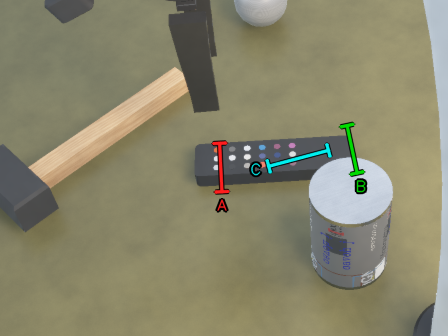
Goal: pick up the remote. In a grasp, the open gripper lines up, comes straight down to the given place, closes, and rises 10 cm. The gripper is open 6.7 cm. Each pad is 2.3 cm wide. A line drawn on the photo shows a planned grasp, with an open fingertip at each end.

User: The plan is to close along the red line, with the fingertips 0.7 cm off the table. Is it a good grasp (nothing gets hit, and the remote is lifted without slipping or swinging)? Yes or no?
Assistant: Yes
